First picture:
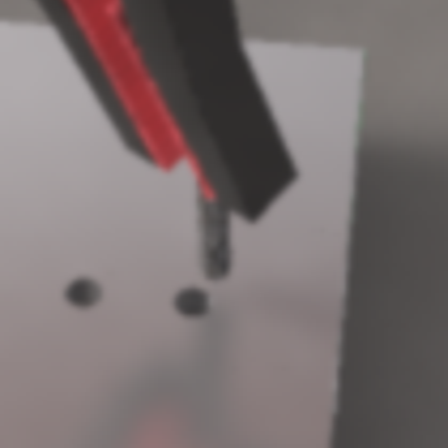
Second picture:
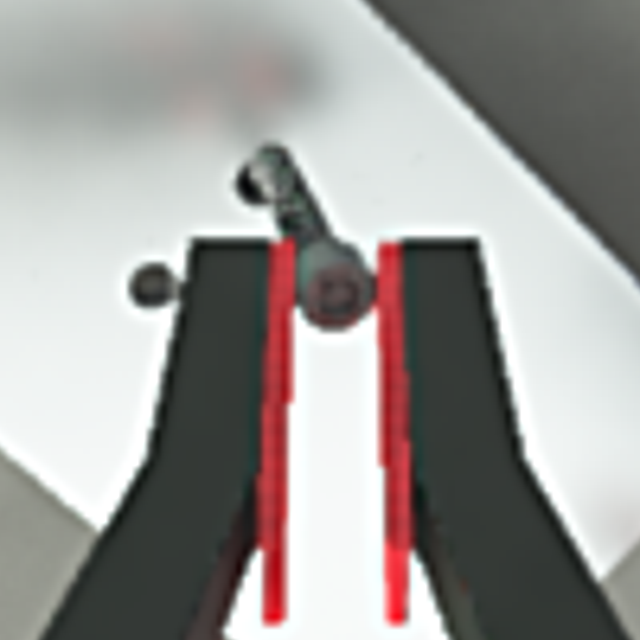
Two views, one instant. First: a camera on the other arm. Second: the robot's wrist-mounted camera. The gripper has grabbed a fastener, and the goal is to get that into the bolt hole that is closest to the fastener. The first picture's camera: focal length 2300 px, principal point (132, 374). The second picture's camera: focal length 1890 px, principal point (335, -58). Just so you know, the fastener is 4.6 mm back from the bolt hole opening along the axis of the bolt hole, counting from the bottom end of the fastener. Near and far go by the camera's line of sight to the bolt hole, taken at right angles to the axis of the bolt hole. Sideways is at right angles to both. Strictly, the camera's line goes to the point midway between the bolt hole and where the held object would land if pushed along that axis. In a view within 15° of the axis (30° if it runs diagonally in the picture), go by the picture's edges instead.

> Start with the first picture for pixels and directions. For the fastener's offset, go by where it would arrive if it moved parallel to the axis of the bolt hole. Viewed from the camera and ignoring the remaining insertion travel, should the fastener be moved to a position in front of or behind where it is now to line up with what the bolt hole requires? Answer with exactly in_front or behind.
in_front
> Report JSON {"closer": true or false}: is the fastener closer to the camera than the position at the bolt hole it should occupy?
{"closer": false}
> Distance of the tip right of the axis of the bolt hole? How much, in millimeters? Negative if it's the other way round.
3.2
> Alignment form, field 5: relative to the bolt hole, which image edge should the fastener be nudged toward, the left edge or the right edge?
Left edge
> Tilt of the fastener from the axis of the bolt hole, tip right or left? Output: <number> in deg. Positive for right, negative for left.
2
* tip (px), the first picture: (215, 269)
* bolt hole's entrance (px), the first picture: (193, 302)
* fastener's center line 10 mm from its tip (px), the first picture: (214, 223)
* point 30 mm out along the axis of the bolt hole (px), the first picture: (194, 159)
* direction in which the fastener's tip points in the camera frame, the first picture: [0.04, 0.61, 0.79]
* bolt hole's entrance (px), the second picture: (260, 183)
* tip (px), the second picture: (271, 163)
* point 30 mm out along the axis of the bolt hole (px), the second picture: (320, 297)
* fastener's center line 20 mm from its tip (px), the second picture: (311, 242)
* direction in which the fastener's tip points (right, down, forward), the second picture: [-0.23, -0.27, 0.94]
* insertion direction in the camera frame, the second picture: [-0.23, -0.24, 0.94]
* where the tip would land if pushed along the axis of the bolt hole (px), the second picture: (262, 148)
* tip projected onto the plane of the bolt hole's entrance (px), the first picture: (214, 289)
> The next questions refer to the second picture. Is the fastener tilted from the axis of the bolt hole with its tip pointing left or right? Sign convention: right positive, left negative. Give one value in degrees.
1
